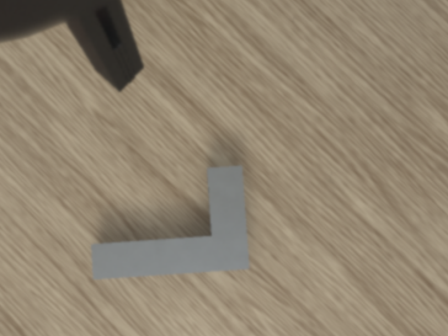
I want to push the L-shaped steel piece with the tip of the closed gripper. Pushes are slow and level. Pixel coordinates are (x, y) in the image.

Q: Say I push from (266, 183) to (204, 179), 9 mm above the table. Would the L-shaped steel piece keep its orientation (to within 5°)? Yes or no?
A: No
